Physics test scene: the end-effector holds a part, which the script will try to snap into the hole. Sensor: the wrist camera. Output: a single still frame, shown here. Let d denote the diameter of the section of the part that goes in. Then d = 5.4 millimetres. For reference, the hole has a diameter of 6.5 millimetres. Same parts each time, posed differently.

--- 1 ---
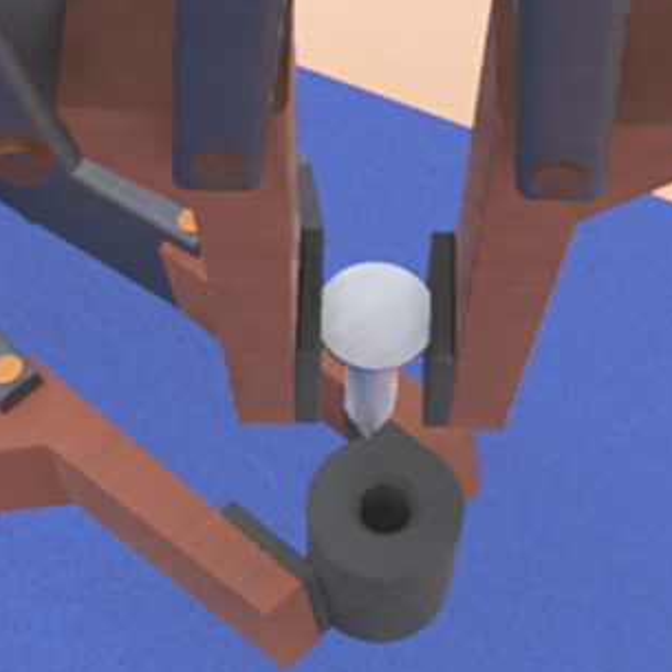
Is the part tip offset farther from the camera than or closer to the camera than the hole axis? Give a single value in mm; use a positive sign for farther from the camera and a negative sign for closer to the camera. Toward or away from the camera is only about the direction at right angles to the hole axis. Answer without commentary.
6
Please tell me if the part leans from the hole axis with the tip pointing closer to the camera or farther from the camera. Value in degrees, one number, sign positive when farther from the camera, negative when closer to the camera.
0
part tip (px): [367, 434]
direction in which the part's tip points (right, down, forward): [-0.02, 0.39, 0.92]

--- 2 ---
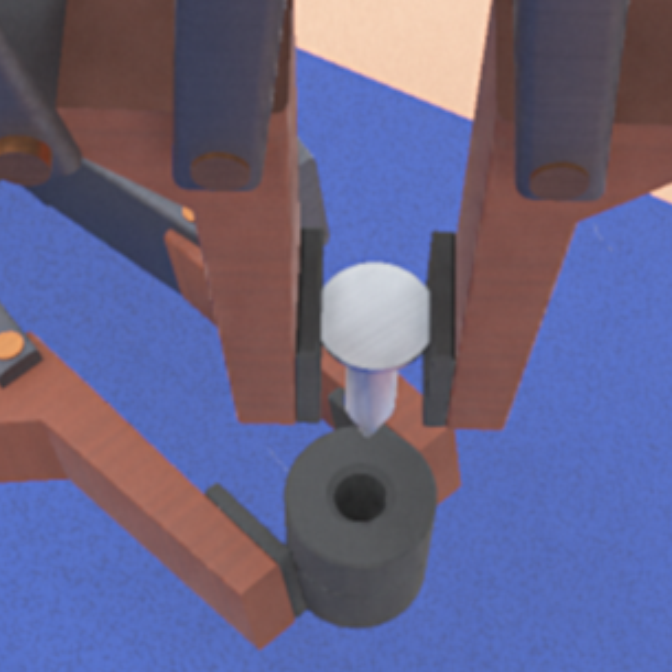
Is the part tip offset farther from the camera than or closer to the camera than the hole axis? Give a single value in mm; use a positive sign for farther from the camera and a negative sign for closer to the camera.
3
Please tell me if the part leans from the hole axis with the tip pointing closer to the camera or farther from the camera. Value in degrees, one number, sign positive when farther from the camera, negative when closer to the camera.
0
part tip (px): [367, 434]
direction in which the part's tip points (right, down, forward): [-0.02, 0.38, 0.92]

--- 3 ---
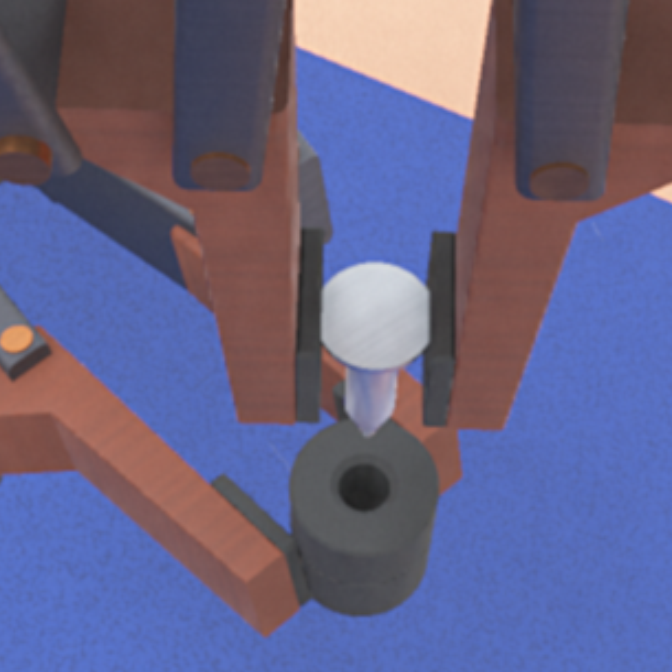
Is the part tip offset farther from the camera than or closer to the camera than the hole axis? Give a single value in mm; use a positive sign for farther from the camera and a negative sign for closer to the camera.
0
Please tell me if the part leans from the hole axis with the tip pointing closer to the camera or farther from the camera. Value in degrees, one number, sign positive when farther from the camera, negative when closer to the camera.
0
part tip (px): [367, 434]
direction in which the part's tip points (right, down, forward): [-0.02, 0.38, 0.92]

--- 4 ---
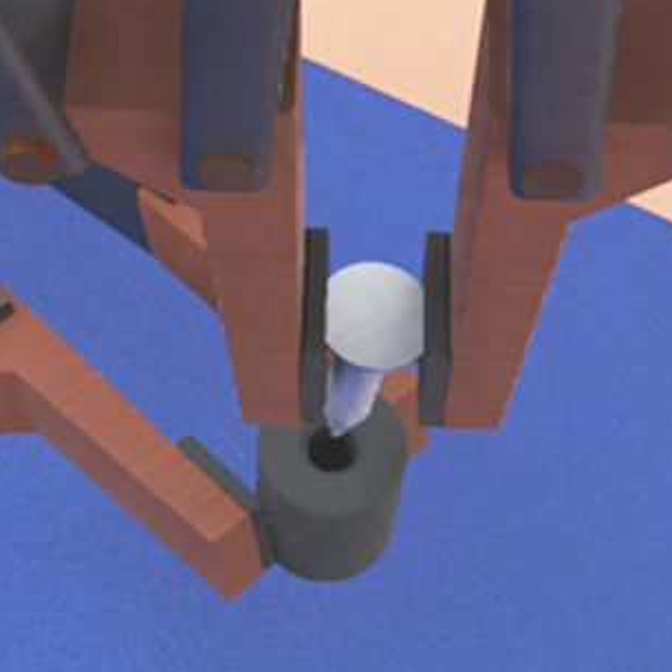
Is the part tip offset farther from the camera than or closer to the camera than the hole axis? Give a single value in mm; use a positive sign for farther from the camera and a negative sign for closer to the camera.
-4
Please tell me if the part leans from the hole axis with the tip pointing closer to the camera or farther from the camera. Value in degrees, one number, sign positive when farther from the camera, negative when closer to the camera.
-1
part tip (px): [335, 433]
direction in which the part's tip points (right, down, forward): [-0.15, 0.38, 0.91]

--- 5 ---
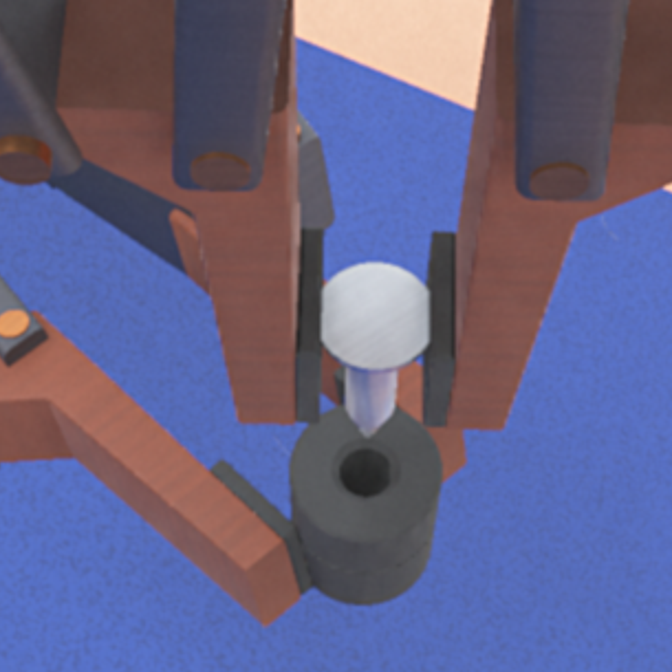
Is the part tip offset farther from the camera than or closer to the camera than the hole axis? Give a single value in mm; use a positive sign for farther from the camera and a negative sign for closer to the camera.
0
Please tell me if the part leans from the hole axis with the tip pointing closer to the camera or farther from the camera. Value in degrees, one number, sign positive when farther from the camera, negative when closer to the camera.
0
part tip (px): [367, 434]
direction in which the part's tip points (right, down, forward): [-0.02, 0.38, 0.92]

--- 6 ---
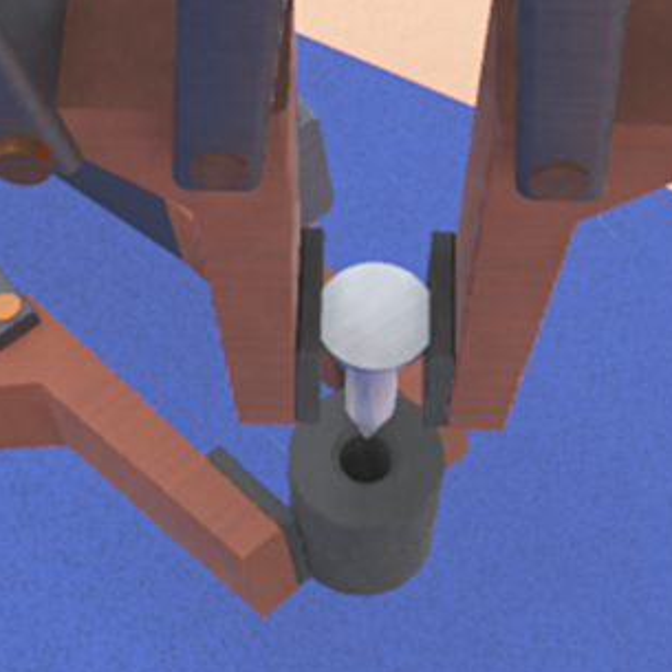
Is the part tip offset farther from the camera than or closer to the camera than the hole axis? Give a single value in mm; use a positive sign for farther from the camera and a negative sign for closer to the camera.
0
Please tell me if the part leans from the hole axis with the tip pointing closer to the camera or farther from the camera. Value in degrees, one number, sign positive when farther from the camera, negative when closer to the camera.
0
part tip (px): [367, 433]
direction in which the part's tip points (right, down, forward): [-0.02, 0.38, 0.92]
